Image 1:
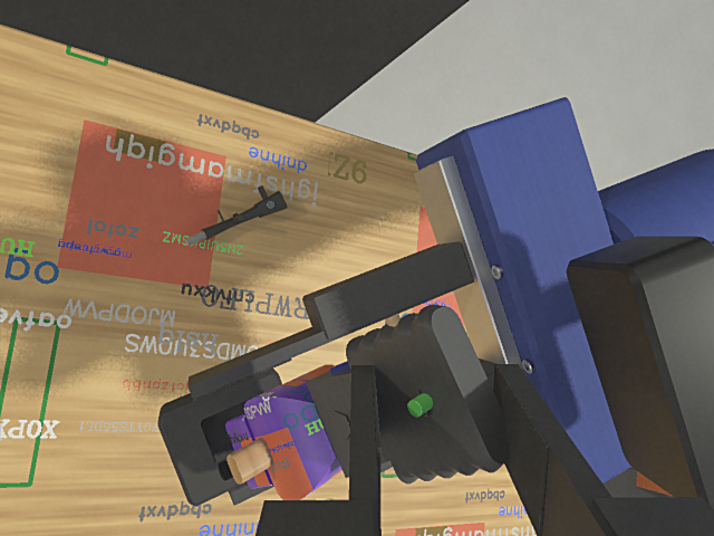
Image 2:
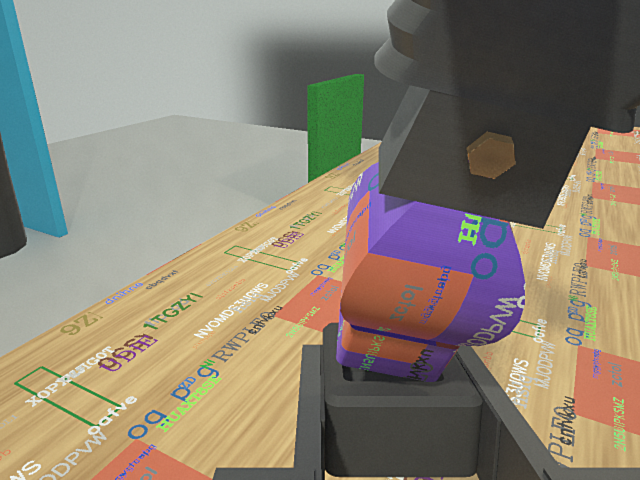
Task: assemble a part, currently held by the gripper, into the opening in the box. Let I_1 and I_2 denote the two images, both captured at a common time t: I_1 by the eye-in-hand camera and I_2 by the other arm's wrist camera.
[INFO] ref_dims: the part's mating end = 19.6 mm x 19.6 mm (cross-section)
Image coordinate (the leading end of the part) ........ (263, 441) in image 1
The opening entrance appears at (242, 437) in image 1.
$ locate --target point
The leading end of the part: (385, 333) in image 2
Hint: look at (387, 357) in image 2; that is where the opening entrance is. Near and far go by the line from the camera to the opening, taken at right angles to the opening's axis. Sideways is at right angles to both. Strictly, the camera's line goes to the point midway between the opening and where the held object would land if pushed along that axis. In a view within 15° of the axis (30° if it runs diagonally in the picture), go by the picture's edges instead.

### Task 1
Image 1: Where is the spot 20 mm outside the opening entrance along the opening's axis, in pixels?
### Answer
(250, 458)
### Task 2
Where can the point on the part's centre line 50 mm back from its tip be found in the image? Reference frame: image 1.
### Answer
(377, 409)
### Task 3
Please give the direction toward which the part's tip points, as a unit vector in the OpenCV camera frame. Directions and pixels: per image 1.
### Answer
[-0.63, 0.36, 0.68]
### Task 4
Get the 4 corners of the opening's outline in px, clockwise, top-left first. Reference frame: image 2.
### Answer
(339, 338), (424, 338), (446, 381), (343, 381)
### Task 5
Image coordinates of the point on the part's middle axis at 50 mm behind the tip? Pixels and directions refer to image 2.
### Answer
(494, 108)
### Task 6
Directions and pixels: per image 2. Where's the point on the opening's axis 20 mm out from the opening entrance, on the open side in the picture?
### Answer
(390, 267)
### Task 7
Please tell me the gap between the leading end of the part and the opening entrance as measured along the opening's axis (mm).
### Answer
7.7 mm
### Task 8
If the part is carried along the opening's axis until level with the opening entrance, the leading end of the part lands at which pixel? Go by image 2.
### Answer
(384, 368)
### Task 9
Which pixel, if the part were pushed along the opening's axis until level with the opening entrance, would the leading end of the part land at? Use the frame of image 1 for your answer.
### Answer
(259, 434)
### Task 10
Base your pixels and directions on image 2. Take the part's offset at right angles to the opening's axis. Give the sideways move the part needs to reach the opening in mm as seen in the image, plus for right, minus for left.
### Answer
+0.6 mm
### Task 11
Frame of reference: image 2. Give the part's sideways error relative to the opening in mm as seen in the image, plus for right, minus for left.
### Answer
-0.6 mm
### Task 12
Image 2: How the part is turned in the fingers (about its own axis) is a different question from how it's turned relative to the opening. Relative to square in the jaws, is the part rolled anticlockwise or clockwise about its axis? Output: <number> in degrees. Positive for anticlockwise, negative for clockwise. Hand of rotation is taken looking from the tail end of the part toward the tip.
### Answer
31
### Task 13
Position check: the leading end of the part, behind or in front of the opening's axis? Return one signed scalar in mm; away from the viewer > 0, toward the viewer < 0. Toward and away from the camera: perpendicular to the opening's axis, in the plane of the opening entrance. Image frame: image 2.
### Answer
-5.0
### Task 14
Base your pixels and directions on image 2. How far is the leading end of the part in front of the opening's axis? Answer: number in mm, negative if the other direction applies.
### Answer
5.0
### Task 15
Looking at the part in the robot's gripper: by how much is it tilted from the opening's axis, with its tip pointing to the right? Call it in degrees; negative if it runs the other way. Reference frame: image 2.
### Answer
-15
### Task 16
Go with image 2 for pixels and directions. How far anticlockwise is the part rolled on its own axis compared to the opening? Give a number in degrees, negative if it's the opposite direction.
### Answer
-2
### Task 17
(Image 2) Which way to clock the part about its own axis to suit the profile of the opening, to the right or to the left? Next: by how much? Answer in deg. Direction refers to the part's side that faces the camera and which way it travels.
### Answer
right, 2°
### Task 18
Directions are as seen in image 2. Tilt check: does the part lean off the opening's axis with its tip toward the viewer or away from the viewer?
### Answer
away
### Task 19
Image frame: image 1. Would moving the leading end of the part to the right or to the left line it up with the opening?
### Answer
left
